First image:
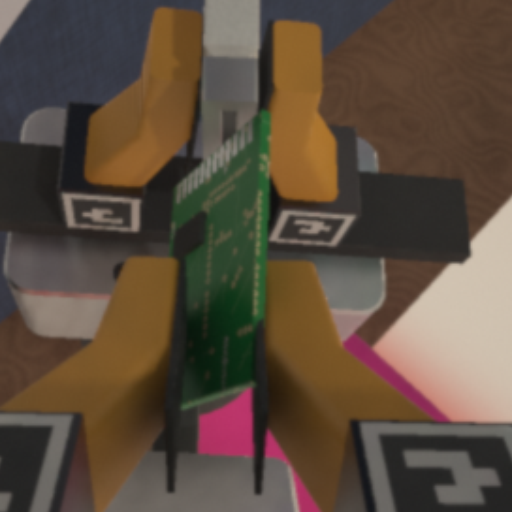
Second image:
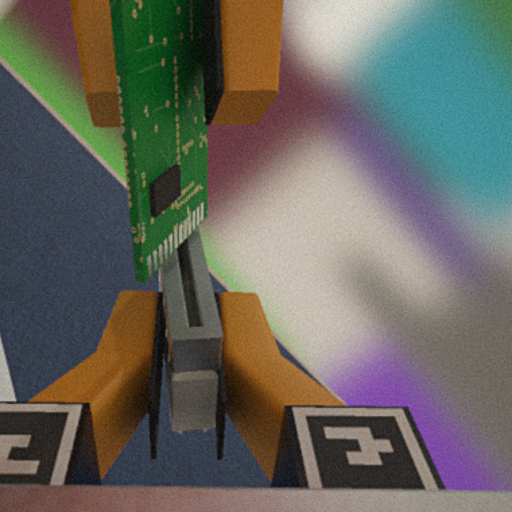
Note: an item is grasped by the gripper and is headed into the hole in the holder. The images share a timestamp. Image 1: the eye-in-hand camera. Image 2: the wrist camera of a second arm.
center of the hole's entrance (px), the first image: (227, 154)
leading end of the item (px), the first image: (218, 152)
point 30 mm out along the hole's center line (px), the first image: (223, 336)
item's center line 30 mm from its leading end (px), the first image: (206, 339)
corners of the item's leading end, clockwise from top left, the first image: (174, 186), (261, 108), (271, 112), (183, 189)
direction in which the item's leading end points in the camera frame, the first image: [0.05, -0.93, 0.35]
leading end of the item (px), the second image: (175, 246)
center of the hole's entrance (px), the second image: (186, 273)
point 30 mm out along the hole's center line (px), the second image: (190, 92)
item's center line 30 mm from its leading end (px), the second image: (167, 58)
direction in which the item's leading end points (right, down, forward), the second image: [0.02, 0.81, 0.59]
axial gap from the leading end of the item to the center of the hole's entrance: 2.4 mm
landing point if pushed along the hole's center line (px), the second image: (175, 257)
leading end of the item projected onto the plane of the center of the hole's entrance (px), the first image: (218, 138)
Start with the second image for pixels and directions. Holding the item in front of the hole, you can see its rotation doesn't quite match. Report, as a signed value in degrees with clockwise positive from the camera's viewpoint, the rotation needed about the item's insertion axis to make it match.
-29 degrees
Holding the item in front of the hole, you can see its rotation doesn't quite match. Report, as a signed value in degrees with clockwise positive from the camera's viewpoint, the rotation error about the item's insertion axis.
+29 degrees
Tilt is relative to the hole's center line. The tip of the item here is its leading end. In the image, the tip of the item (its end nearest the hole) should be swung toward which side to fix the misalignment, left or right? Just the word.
left
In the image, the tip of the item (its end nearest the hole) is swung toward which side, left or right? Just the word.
right
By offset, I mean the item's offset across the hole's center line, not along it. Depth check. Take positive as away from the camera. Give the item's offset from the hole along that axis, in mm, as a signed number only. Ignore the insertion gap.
+5.1
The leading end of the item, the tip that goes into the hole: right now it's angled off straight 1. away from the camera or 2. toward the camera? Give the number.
2
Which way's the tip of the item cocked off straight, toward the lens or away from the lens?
Toward
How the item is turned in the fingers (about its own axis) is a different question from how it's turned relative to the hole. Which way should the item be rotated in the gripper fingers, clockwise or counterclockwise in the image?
Counterclockwise
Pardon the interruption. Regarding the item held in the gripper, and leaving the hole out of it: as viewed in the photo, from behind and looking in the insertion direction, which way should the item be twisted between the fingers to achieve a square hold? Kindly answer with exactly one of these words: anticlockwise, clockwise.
anticlockwise
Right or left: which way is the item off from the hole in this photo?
It's off to the left.
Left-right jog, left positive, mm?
-2.0 mm
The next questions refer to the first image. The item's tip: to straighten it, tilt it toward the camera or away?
Toward, by 5°.
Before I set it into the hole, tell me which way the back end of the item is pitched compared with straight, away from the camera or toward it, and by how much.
Toward the camera by 5°
